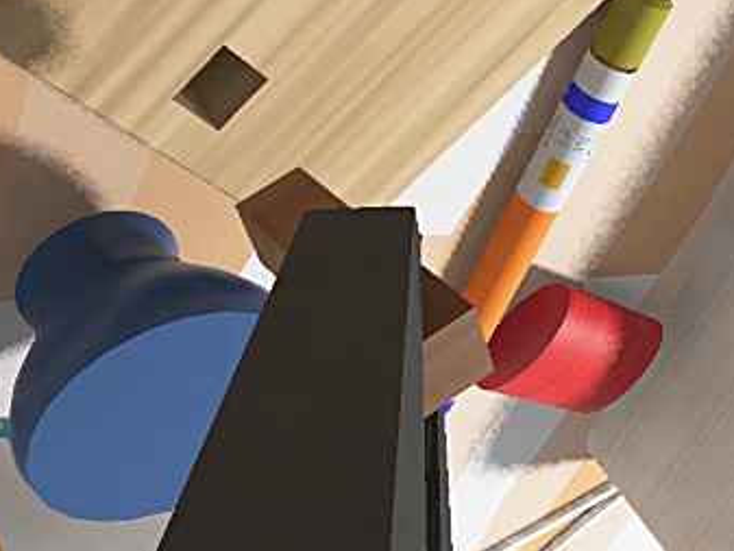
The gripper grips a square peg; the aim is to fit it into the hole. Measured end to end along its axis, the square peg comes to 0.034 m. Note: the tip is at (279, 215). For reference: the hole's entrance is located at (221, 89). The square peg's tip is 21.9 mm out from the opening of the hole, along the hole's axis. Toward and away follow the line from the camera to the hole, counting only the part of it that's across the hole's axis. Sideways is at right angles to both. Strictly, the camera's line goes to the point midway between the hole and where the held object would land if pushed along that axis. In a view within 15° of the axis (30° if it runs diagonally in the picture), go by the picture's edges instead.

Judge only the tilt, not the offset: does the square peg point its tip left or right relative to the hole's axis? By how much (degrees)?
left, 9 deg

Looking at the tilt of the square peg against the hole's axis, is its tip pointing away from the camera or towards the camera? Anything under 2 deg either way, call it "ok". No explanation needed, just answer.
away

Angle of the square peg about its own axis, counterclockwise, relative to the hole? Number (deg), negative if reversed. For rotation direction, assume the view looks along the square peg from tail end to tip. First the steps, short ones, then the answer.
Across its tip, its midline runs from (247, 234) to (310, 195)
Matched to the hole, that would run from (256, 245) to (302, 184)
So it's rolled about 26° clockwise
=> -26

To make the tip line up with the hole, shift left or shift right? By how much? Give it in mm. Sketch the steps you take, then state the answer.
Tip at (279, 215), hole at (221, 89)
Gap along the axis ≈ 21.9 mm
Pushed straight in, it lands at (201, 99)
Its miss has a component of 22.4 px left
Scale that way ≈ 8.27 px/mm
Offset = 22.4 / 8.27 = 2.7 mm
=> right, 2.7 mm

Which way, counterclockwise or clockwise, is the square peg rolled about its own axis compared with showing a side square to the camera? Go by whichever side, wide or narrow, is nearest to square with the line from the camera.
clockwise
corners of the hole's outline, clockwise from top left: (223, 44), (269, 79), (218, 131), (171, 99)
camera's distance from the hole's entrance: 15.3 cm
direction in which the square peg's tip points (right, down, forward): [-0.51, -0.47, 0.72]
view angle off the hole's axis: 43 deg
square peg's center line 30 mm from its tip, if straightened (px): (411, 410)
